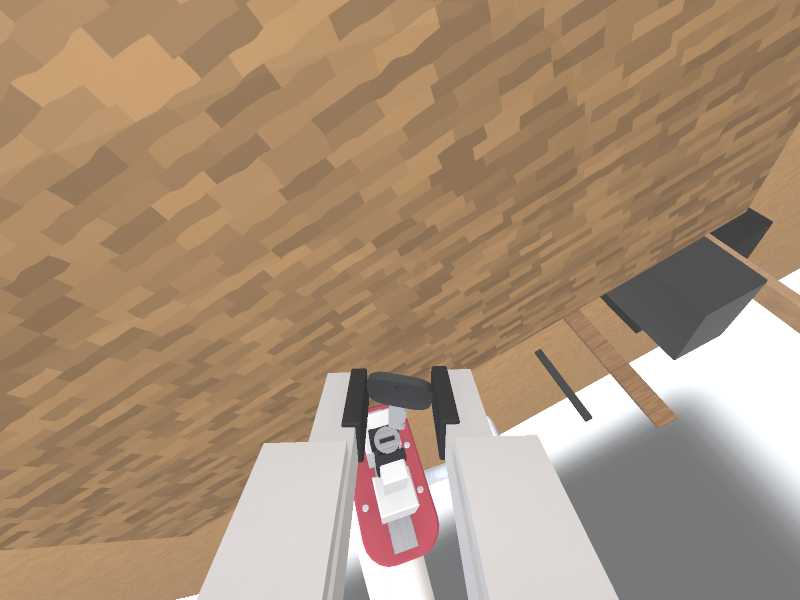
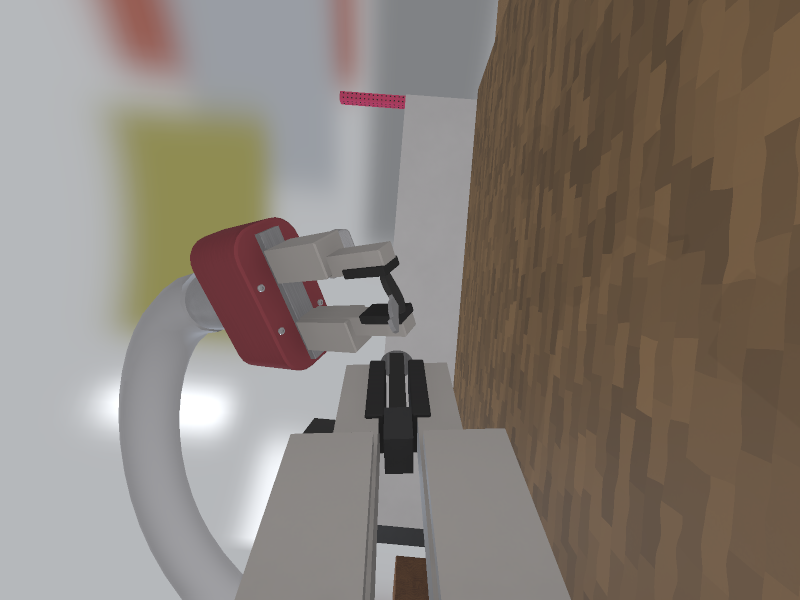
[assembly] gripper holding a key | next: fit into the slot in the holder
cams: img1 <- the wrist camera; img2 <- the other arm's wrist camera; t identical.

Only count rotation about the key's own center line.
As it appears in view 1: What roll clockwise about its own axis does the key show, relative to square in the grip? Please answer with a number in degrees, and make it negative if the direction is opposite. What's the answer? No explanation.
+11.8

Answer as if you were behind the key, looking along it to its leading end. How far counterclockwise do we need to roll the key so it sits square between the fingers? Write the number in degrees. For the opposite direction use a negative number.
+11.8

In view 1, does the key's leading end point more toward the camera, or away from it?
Away

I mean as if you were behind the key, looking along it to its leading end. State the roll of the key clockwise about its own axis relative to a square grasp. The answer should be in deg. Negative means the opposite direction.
+11.8
